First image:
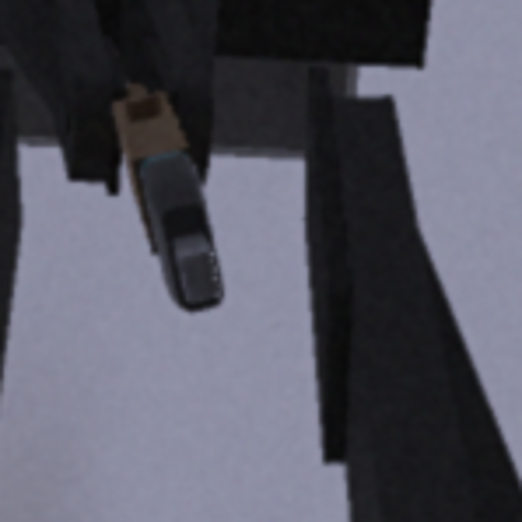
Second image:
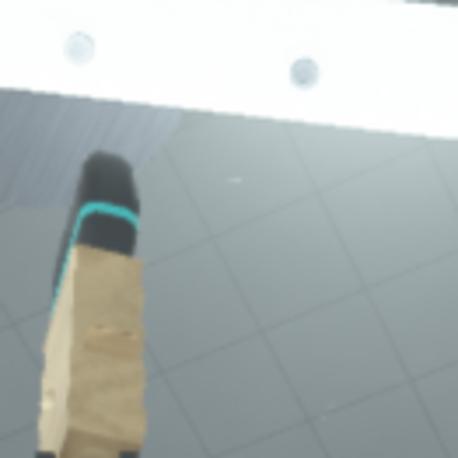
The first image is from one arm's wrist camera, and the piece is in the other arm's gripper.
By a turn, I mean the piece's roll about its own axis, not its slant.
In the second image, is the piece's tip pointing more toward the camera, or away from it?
Away

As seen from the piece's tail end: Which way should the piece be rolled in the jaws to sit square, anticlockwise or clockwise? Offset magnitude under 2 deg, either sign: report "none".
Anticlockwise
